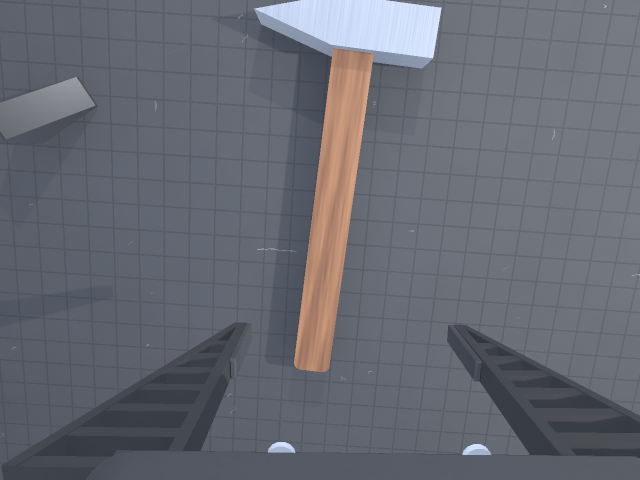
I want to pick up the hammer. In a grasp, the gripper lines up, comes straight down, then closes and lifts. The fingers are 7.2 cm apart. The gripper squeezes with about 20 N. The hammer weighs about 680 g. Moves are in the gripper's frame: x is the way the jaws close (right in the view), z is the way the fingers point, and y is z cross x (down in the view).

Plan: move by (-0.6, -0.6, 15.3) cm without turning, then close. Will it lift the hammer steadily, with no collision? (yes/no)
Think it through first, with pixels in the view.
Open fingertips: (279, 239) and (377, 239)
Their height above the table: 0.8 cm
Way in: clear.
The fingers overlap it by 1.4 cm from their tips.
Width at the pads: 2.6 cm
Once gripped, the pads press on it about 5° from head-on.
Weight: about 680 g
Center of mass: (357, 54), 12.7 cm horizontally from the middle of where it's gripped
That's more twist than the pads can resist.
Answer: no

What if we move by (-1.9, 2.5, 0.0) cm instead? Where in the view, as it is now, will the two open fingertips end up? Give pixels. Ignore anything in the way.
(204, 392) and (392, 394)

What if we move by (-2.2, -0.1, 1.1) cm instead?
(199, 317) and (382, 319)

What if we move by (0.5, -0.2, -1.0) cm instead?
(262, 336) and (472, 338)

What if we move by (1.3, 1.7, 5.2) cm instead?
(296, 321) and (439, 322)
